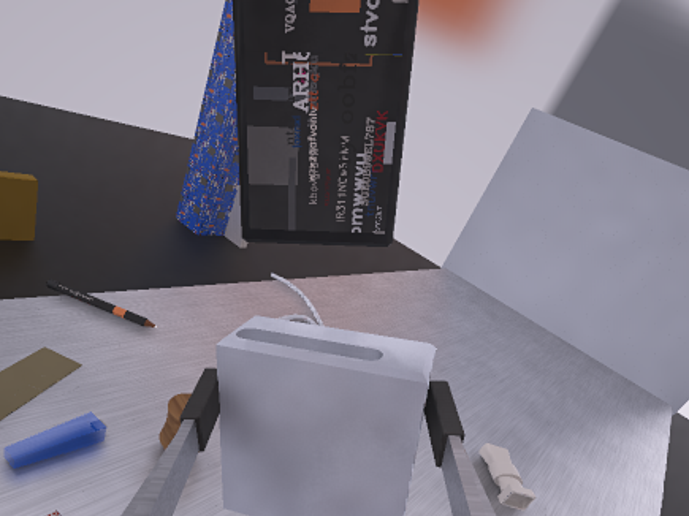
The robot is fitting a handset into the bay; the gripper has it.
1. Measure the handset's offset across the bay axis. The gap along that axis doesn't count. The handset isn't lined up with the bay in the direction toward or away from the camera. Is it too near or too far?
Too far
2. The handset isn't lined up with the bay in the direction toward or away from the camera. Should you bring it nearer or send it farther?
Nearer
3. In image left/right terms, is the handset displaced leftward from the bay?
No
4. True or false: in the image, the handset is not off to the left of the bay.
True
